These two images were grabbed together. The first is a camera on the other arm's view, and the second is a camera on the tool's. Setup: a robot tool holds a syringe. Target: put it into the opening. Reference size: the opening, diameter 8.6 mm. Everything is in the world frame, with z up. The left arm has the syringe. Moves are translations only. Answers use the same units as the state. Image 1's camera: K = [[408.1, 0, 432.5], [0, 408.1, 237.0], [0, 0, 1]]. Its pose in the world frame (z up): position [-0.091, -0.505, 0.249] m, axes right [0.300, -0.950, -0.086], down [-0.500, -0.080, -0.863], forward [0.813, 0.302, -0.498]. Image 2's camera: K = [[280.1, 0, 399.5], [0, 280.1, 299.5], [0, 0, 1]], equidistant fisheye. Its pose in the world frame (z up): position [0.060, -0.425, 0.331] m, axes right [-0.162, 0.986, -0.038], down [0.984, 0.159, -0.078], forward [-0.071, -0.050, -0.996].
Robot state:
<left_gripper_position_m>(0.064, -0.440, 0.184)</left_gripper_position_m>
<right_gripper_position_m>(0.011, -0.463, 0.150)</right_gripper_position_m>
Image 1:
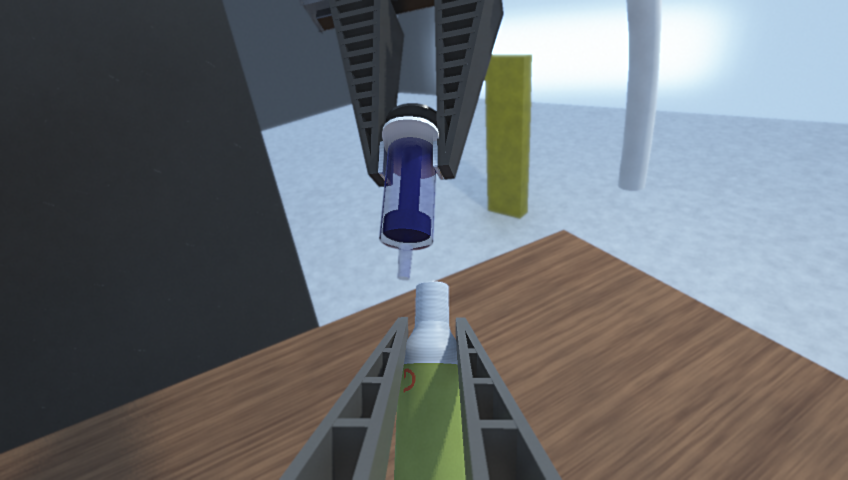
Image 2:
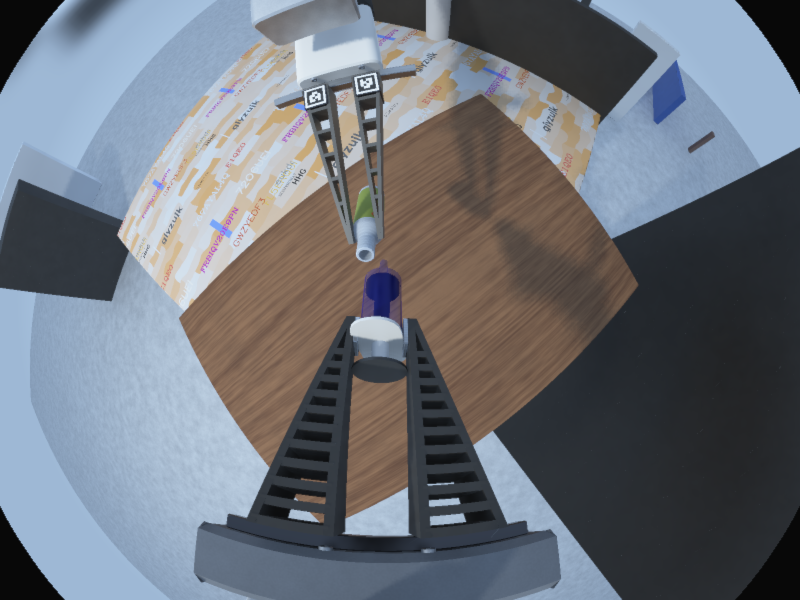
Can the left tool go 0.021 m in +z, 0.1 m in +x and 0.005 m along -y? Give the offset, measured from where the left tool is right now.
(0.100, -0.005, 0.021)
